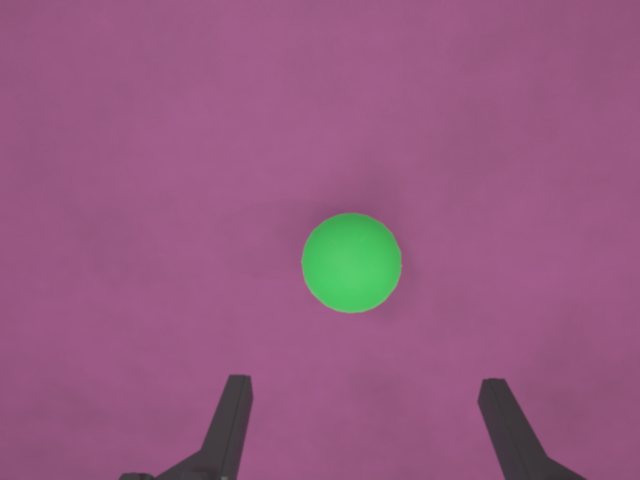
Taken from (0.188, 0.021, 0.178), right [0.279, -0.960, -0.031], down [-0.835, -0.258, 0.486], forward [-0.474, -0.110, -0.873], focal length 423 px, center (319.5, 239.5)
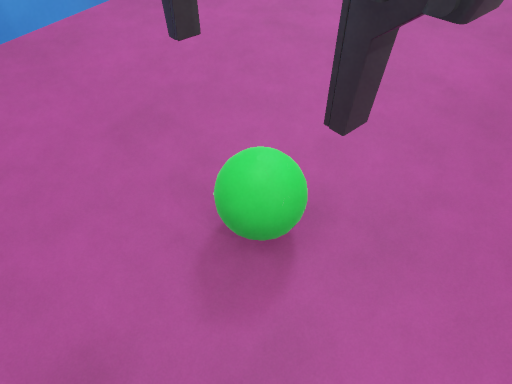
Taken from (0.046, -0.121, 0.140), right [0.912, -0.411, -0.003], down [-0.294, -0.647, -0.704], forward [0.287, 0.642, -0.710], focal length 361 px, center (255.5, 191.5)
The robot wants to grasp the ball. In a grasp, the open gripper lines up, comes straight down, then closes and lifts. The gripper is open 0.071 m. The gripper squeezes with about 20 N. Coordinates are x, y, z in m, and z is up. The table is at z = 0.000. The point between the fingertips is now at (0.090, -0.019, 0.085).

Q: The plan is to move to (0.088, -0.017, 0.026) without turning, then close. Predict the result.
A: It's held firmly, and lifts cleanly.

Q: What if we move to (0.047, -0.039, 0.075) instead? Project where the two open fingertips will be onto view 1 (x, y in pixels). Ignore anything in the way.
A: (282, 452) and (467, 456)
